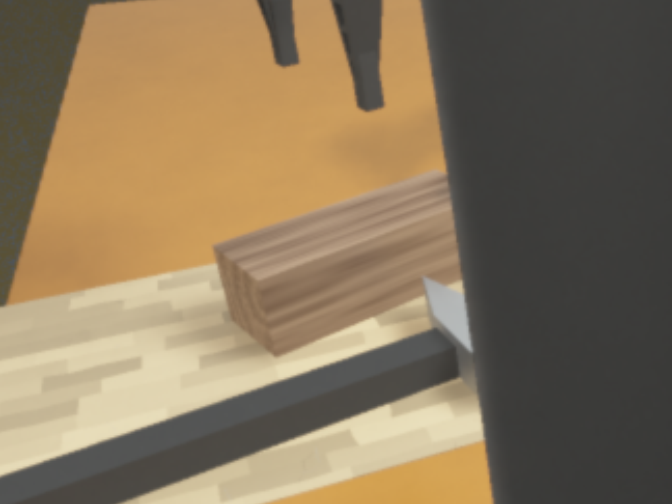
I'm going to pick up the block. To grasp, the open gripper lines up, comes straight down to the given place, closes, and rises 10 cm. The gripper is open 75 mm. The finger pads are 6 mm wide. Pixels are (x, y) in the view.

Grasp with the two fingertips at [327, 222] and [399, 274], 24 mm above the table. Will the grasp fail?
No.
